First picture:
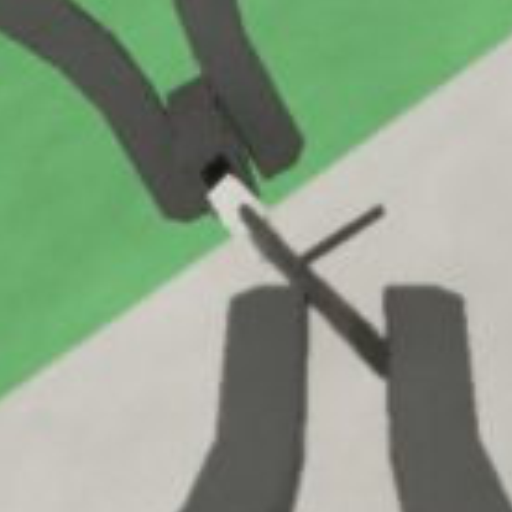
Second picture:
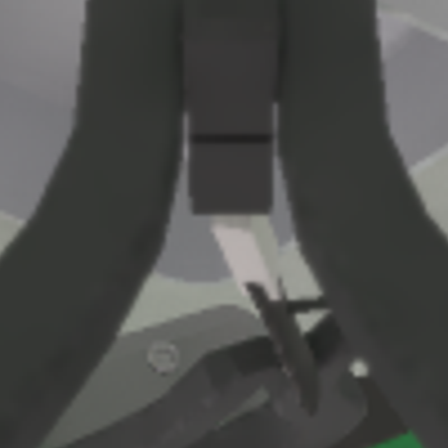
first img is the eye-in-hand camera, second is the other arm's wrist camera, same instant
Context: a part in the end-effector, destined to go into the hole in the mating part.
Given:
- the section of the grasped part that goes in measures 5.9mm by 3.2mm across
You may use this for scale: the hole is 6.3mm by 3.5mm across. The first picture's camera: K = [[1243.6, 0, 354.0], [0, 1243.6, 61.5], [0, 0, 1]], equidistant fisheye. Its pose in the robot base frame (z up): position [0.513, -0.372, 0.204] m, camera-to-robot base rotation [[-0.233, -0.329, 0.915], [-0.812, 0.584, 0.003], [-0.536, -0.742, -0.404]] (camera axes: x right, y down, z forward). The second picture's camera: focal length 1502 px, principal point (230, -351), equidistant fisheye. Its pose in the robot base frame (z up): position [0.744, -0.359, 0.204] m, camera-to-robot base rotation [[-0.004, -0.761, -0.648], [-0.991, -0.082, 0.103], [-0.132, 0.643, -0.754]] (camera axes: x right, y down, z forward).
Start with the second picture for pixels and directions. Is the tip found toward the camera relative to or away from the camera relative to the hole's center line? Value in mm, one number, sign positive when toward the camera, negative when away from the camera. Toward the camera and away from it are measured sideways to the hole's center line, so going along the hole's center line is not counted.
-0.1
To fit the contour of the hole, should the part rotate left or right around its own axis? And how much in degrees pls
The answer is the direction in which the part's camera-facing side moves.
1° left
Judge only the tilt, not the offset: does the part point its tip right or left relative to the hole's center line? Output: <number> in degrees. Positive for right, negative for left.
-12
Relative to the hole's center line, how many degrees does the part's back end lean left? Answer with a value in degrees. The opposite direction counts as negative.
-12
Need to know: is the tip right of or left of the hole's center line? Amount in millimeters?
0.0 mm
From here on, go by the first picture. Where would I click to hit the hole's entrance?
(221, 180)
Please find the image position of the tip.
(228, 202)
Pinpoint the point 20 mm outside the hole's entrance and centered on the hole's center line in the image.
(246, 260)
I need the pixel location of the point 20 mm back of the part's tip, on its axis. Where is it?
(291, 266)
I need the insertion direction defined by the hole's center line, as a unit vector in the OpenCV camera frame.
[-0.22, -0.31, 0.93]
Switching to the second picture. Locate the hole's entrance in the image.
(230, 168)
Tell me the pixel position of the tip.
(230, 202)
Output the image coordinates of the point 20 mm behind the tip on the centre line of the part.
(274, 307)
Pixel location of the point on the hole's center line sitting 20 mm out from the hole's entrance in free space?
(230, 283)
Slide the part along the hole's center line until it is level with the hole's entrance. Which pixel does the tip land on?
(230, 166)
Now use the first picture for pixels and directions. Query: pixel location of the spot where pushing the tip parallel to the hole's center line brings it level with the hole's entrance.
(222, 181)
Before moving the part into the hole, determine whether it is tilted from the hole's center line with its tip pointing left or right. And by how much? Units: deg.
11° left
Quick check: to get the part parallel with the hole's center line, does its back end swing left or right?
left
